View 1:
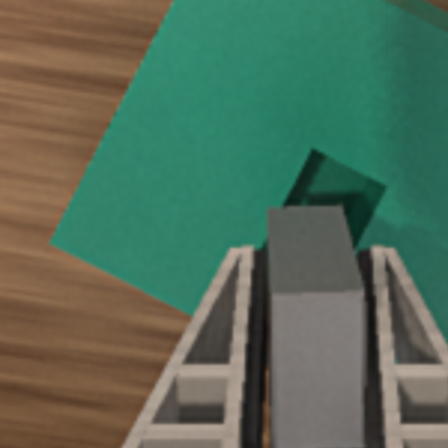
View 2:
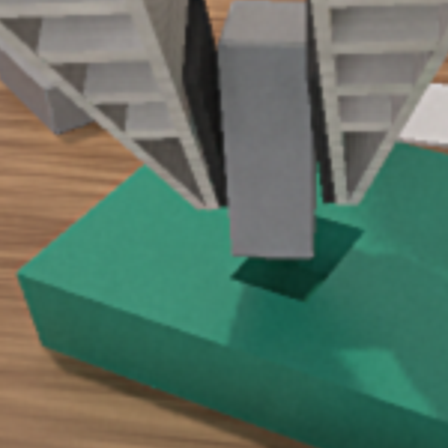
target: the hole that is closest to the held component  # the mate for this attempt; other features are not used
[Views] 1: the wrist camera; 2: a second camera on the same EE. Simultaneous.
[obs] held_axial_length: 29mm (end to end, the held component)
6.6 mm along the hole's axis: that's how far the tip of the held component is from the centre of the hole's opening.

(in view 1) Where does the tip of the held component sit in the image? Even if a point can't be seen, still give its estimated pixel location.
(304, 265)
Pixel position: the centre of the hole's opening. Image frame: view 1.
(321, 222)
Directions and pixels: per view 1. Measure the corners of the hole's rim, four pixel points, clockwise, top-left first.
(312, 148), (387, 186), (331, 296), (255, 258)
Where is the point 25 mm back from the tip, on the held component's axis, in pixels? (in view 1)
(316, 353)
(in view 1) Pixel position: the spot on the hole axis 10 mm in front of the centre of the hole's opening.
(323, 258)
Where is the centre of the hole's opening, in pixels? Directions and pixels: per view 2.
(299, 253)
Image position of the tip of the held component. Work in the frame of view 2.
(276, 229)
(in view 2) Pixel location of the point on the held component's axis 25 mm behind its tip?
(269, 54)
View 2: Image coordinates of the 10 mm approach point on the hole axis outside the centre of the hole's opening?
(294, 197)
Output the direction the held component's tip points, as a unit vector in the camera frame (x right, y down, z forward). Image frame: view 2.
[-0.04, 0.81, 0.58]
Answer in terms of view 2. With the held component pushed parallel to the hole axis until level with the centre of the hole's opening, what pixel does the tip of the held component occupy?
(280, 266)
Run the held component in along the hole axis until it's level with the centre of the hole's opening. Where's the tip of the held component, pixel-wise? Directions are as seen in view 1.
(304, 241)
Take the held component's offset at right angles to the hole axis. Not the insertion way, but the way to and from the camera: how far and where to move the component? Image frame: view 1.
2.7 mm closer to the camera
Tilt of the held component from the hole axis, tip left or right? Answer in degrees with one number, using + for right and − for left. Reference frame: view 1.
-3
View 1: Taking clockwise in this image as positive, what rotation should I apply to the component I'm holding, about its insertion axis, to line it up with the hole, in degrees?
+27°
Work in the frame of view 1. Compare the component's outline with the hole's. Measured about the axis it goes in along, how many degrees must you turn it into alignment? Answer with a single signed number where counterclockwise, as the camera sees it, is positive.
-27 degrees
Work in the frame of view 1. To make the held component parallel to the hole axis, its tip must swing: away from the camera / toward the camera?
toward
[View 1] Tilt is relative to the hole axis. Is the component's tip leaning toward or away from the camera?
It's leaning away from the camera.
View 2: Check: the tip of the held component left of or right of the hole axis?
left
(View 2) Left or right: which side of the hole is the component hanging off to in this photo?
left
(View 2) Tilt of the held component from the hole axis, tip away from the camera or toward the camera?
toward
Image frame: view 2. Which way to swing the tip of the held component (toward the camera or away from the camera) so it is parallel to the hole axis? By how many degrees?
away, 7 deg
